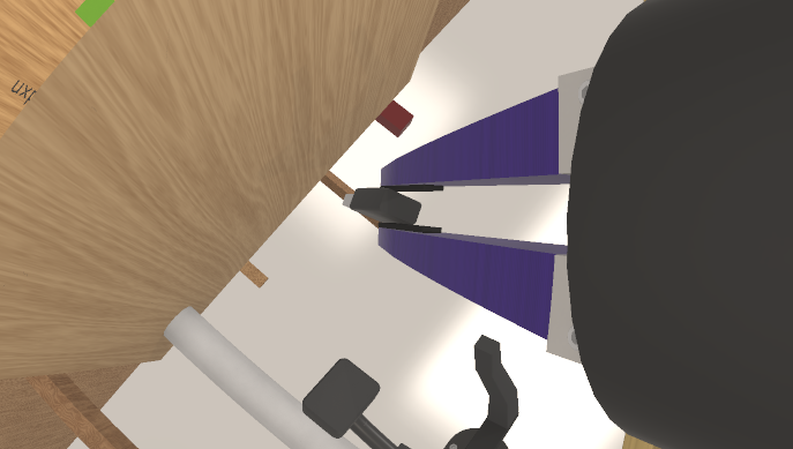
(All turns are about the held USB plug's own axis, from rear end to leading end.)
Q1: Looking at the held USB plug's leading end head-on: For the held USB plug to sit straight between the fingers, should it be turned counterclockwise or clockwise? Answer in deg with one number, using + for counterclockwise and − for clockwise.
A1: -19
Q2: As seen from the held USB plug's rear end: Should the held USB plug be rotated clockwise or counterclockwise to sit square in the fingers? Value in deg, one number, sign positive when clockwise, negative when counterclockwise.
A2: -19
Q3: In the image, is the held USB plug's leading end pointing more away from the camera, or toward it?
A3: Away
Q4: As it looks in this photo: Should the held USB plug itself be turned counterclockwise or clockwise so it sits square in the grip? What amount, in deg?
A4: Counterclockwise, 19°
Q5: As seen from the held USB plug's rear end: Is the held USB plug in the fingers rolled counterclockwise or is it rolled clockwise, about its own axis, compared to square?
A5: Clockwise
